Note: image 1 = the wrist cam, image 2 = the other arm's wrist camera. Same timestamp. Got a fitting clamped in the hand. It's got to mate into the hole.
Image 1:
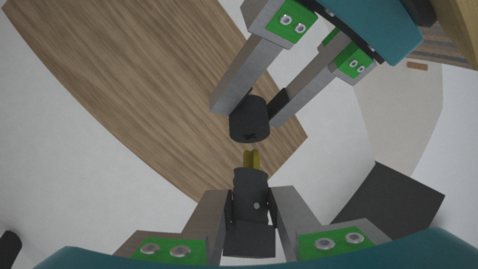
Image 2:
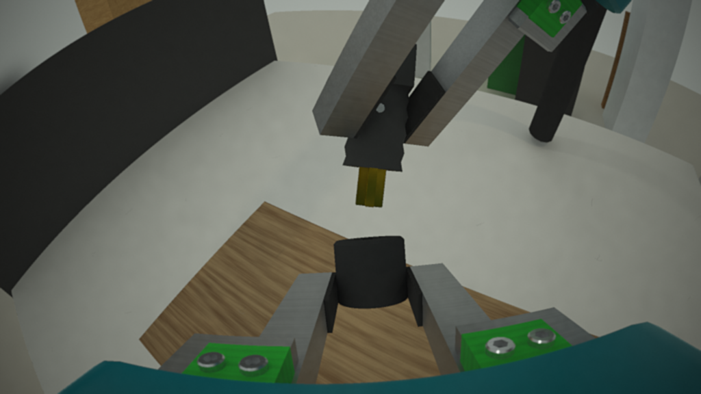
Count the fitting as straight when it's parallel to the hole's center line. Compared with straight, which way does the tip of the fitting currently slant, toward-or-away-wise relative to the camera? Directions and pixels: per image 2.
Away from the camera

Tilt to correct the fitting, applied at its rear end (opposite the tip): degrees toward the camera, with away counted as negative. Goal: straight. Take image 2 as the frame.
-6°

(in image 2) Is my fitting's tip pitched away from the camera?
Yes.

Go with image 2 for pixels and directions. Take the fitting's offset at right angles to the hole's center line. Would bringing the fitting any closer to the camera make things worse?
Yes

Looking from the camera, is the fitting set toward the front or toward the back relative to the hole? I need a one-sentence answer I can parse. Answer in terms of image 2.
It is set toward the front.

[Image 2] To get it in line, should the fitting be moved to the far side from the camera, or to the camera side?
To the far side from the camera, 2.1 mm.

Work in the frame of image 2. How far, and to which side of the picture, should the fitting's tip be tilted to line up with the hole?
11° to the right

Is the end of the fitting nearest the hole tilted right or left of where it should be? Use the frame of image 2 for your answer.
left

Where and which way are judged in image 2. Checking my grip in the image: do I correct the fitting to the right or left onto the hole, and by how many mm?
Left, 1.3 mm

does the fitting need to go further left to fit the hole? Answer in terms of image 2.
yes
